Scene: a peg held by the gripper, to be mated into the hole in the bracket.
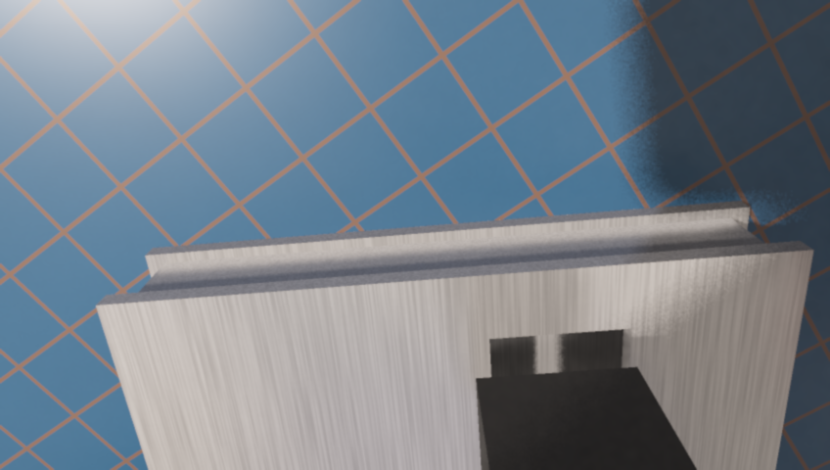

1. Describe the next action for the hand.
Shift the peg 3 mm right and 4 mm away from the camera. Then push it straight in.

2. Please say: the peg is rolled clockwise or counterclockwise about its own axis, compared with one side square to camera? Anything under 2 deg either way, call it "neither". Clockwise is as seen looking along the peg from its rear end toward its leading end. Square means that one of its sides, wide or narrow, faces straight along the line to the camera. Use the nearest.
clockwise

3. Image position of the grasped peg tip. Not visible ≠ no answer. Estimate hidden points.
(556, 437)

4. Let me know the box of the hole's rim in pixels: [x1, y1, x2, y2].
[489, 328, 631, 450]

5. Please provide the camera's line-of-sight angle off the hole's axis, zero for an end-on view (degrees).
39

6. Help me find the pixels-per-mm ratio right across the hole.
5.5

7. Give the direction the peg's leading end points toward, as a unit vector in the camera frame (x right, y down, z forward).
[0.00, -0.37, 0.93]

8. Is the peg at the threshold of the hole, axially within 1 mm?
no

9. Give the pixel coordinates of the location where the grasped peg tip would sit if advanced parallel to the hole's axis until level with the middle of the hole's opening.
(538, 380)
